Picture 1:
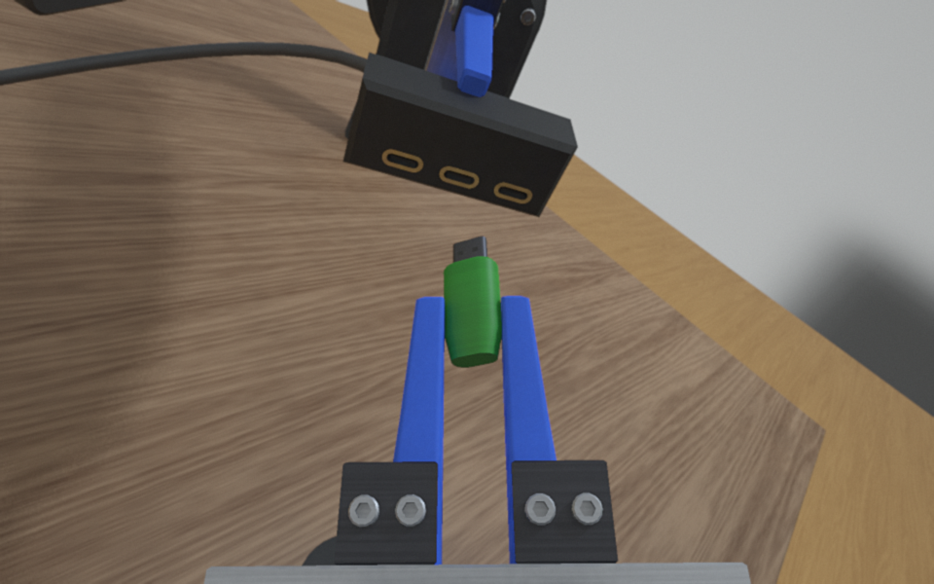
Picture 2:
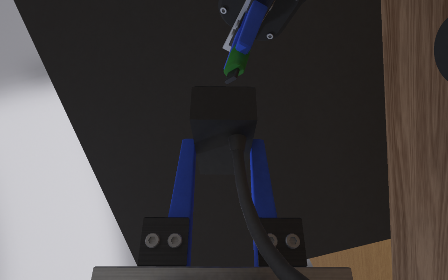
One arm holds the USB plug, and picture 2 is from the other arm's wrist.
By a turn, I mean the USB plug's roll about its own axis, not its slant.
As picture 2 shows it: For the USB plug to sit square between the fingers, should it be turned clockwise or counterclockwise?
Counterclockwise
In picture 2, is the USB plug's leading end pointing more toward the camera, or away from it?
Toward
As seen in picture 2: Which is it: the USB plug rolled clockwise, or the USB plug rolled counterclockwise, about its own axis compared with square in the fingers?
Clockwise
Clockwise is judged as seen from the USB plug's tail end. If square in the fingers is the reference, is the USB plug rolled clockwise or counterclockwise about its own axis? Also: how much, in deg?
23° counterclockwise
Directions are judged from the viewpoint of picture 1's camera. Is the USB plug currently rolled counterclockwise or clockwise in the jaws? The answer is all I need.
Counterclockwise
